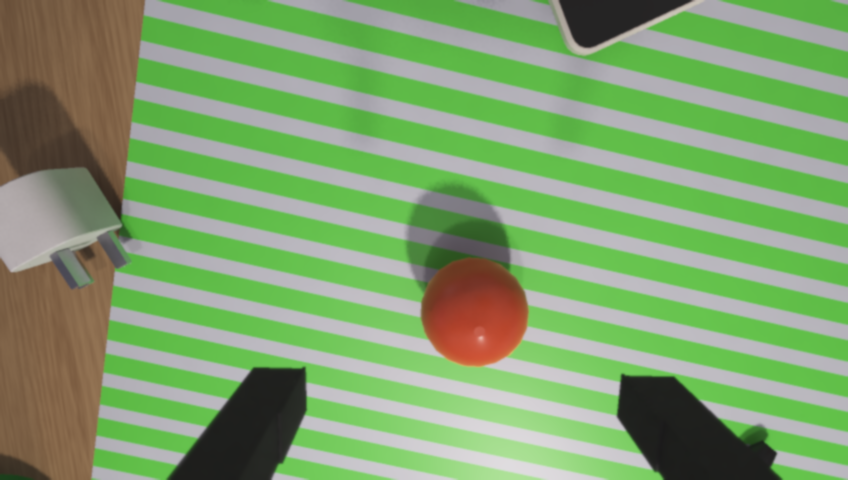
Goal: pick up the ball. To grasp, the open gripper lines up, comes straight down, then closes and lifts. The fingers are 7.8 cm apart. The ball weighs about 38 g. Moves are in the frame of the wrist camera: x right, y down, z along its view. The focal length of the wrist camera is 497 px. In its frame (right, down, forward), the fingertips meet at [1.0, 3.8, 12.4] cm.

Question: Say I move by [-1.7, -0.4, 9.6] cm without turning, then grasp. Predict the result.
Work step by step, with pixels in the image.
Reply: Open fingertips: [320, 315] and [496, 319]
Their height above the table: 3.4 cm
Way in: a finger hits the ball at [501, 327].
Answer: A finger hits the ball on the way in.

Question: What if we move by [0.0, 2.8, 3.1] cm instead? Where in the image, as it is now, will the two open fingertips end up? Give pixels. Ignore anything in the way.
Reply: [329, 450] and [580, 456]

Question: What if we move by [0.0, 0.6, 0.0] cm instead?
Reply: [306, 410] and [618, 417]
